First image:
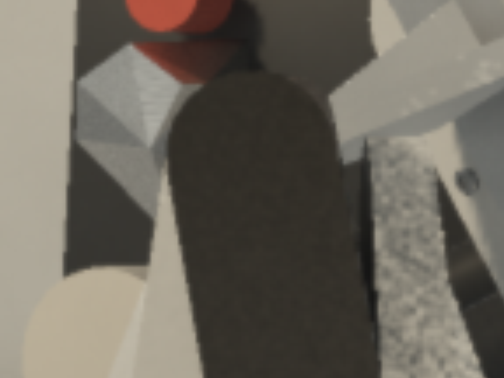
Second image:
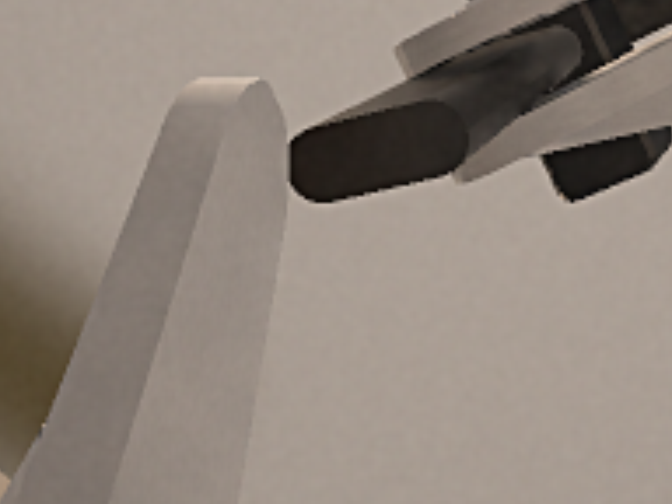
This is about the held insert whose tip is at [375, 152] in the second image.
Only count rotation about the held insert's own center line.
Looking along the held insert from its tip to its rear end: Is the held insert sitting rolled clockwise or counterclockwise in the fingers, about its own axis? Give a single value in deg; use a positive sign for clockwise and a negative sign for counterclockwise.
12

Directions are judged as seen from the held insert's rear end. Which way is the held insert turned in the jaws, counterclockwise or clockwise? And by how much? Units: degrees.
12° counterclockwise

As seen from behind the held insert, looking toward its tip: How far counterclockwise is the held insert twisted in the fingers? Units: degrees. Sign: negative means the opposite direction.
12

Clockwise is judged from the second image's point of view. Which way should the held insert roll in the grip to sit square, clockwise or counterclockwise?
Counterclockwise

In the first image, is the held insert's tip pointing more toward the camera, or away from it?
Away
